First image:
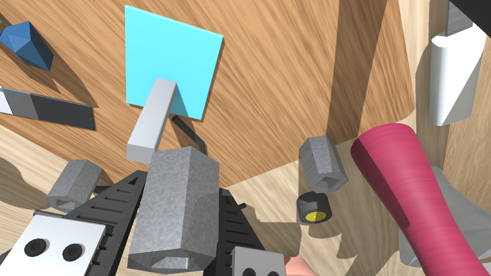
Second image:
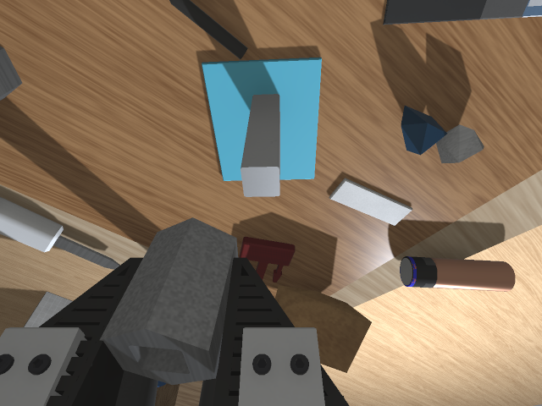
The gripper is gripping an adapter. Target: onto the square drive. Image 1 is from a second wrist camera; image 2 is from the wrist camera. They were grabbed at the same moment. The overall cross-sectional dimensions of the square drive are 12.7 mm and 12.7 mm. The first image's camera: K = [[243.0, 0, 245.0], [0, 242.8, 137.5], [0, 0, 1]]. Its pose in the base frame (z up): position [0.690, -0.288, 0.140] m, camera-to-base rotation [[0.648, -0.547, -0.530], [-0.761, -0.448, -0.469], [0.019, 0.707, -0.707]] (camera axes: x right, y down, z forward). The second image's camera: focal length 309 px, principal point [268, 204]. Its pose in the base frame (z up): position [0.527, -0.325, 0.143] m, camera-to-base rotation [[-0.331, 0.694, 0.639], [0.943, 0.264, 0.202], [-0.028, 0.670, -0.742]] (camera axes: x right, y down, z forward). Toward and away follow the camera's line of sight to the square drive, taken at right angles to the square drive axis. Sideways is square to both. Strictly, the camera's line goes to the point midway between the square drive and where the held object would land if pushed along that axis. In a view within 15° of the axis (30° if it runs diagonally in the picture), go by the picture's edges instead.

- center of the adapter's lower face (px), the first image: [183, 167]
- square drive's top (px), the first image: [140, 154]
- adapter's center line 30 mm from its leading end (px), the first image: [174, 241]
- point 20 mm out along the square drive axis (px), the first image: [127, 189]
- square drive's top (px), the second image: [260, 182]
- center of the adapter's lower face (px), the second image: [199, 250]
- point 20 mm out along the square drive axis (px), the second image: [257, 224]
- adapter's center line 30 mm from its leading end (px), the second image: [169, 334]
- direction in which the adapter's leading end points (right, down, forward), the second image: [0.09, -0.63, 0.77]
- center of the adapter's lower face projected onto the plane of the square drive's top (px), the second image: [207, 218]
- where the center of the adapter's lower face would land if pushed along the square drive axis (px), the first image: [189, 141]
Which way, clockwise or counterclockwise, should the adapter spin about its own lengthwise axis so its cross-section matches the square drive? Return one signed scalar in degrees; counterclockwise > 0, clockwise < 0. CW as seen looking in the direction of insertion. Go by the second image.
+2.8
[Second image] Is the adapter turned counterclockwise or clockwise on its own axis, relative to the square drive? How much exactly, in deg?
clockwise, 2.8°
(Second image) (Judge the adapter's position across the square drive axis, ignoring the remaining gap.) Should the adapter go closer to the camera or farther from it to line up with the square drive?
Closer
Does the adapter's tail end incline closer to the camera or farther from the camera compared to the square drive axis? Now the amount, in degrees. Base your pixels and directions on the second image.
closer, 2.0°
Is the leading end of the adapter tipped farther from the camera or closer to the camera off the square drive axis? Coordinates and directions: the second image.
farther
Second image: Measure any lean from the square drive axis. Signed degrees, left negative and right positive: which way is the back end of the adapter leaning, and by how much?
-4.2°
